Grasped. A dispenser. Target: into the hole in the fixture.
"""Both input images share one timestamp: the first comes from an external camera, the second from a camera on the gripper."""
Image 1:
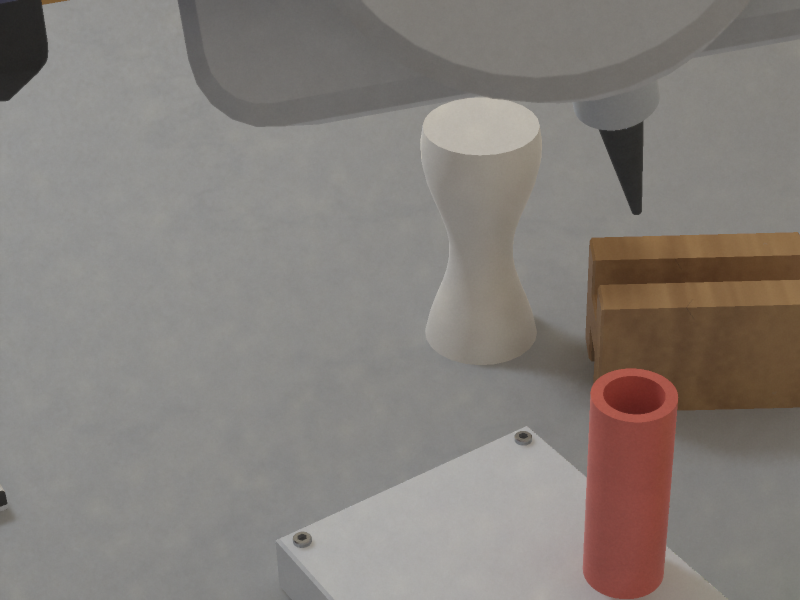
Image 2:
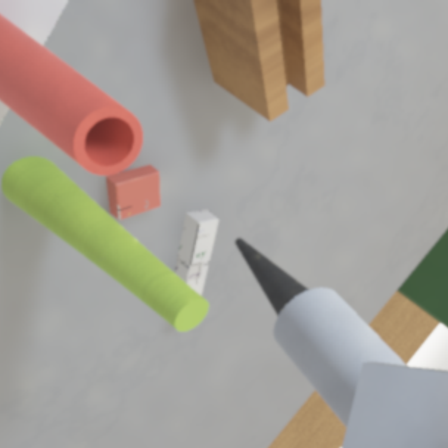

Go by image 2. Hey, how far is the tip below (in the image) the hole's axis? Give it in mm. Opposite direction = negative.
-0.2

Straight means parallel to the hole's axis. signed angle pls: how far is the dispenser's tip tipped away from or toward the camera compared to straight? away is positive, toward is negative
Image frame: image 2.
+16°

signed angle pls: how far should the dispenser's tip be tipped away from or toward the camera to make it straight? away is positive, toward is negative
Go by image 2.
-16°

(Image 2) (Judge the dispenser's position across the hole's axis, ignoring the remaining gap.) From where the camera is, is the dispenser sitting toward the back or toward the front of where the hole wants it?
front

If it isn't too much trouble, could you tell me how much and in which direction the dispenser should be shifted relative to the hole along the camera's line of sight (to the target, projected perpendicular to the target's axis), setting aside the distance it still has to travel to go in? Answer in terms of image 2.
2.3 mm away from the camera

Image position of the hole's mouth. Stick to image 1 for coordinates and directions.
(634, 394)

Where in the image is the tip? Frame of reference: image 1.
(636, 211)

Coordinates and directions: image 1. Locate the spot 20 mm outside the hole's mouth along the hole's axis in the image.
(638, 330)

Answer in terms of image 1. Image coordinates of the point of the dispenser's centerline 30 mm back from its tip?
(619, 118)

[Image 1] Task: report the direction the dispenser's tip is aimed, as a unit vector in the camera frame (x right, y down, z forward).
[0.22, 0.65, 0.73]

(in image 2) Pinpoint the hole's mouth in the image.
(110, 142)

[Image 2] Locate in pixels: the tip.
(238, 241)

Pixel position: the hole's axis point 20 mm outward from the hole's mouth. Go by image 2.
(156, 178)

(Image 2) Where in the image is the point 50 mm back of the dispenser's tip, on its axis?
(341, 356)

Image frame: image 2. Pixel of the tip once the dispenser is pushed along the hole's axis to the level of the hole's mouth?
(105, 137)

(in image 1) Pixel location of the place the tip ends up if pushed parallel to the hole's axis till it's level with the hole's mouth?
(625, 396)

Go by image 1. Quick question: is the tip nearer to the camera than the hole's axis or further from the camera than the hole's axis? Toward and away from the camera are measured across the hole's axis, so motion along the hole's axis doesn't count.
nearer

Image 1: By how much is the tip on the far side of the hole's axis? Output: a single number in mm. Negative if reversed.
-1.0
